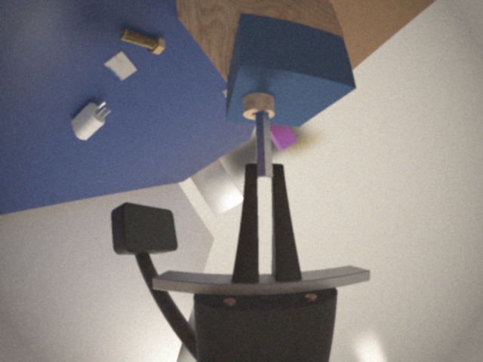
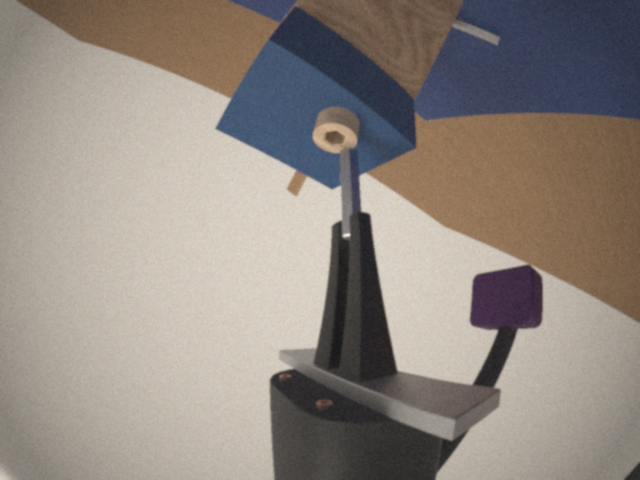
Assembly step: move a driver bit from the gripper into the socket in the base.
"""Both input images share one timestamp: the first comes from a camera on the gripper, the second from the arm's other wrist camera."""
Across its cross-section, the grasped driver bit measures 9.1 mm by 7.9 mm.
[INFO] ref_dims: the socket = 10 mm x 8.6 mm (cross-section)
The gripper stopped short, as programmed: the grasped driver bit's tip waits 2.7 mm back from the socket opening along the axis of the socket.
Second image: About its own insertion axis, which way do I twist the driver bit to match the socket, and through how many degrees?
Clockwise, through 9 degrees.

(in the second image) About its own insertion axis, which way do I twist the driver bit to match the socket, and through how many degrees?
Clockwise, through 9 degrees.

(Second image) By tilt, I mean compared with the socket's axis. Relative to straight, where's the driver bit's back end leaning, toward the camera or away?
It's leaning away from the camera.

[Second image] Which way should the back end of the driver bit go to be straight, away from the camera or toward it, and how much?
Toward the camera, 5 degrees.

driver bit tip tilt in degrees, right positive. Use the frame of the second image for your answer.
-11

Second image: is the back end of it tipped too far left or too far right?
right

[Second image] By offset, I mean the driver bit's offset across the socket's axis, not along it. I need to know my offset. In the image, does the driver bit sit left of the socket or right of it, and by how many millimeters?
Right of it, 7.2 mm

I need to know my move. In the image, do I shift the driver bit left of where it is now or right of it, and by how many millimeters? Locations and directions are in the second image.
Left of it, 7.2 mm

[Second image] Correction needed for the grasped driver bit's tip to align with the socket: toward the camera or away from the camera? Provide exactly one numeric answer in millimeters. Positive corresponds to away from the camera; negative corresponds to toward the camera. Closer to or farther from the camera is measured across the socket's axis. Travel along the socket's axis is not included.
-4.4

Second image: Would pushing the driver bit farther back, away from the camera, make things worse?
Yes
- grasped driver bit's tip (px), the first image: (261, 113)
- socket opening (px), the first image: (258, 114)
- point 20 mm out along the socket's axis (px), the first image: (259, 144)
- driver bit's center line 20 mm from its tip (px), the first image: (263, 143)
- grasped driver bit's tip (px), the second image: (348, 152)
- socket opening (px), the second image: (334, 139)
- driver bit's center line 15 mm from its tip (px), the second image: (350, 181)
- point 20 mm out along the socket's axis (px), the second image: (327, 174)
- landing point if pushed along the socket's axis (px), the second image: (349, 148)
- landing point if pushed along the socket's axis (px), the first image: (261, 109)

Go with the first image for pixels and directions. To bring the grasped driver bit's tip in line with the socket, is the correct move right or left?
left

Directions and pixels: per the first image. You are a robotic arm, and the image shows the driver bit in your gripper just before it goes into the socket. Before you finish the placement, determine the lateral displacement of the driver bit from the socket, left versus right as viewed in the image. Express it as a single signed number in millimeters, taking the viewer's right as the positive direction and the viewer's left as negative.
+1.8 mm

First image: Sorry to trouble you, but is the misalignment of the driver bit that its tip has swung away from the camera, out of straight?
Yes

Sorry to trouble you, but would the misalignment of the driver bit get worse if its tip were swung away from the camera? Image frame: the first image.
Yes
